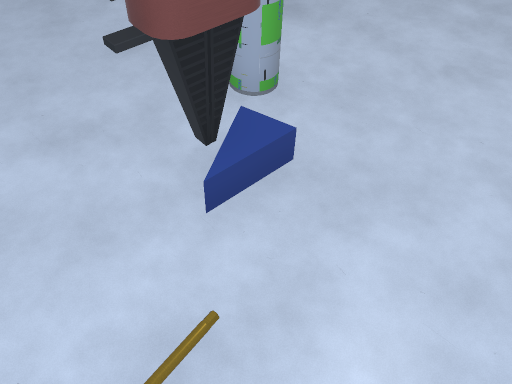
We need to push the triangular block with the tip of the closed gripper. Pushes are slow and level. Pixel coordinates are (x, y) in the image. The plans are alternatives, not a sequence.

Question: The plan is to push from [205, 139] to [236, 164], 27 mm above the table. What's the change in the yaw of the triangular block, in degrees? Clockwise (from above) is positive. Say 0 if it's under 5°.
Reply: -34

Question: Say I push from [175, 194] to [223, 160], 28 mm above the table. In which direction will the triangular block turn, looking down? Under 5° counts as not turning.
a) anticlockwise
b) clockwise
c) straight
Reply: a

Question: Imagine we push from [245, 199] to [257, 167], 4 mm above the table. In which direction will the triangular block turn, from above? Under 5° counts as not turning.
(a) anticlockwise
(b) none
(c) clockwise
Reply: b

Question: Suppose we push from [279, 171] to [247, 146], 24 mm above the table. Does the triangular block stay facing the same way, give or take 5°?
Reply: Yes.

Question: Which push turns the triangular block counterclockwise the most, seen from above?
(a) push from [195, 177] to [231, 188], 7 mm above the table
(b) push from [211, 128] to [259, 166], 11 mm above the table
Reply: (a)

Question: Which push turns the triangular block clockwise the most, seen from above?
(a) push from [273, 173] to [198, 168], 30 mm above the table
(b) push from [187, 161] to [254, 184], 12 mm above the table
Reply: (a)
